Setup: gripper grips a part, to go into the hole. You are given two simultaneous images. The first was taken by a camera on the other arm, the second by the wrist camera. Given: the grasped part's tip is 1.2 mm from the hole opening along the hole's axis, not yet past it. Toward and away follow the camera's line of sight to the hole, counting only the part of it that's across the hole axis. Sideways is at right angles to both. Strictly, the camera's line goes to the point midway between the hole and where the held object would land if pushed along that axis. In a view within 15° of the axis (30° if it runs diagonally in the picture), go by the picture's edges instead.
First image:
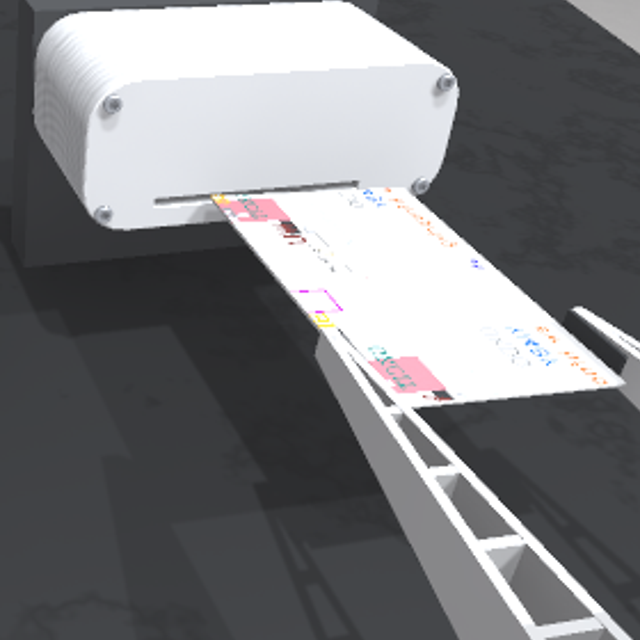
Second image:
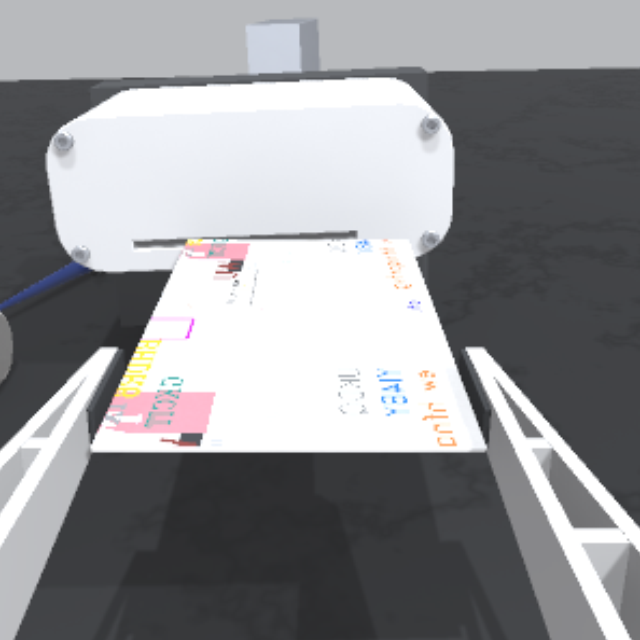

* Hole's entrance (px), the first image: (258, 194)
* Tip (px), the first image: (308, 192)
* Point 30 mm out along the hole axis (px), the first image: (312, 253)
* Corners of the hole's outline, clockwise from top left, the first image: (156, 199), (357, 181), (356, 189), (155, 207)
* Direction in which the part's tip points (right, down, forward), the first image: [-0.26, -0.52, 0.81]
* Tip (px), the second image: (298, 241)
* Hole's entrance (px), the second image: (244, 241)
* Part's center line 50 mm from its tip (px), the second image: (294, 332)
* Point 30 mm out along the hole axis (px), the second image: (232, 288)
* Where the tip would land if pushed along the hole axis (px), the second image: (298, 239)
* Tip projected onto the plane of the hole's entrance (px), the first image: (306, 190)

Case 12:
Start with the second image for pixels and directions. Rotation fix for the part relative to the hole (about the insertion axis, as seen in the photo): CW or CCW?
CCW

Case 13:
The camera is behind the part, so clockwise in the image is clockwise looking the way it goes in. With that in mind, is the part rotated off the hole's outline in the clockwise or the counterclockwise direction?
It's rotated off in the clockwise direction.

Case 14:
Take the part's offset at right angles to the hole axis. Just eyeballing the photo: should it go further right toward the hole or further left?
It should go further left.

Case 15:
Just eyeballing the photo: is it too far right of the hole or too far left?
It's too far right.

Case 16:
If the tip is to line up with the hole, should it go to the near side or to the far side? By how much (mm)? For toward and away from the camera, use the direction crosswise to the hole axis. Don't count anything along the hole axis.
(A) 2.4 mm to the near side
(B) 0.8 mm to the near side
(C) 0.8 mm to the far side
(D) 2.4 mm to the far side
D

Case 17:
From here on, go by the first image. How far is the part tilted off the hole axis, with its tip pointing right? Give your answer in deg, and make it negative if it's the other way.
0

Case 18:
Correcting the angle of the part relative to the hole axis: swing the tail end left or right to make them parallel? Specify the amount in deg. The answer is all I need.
0 deg
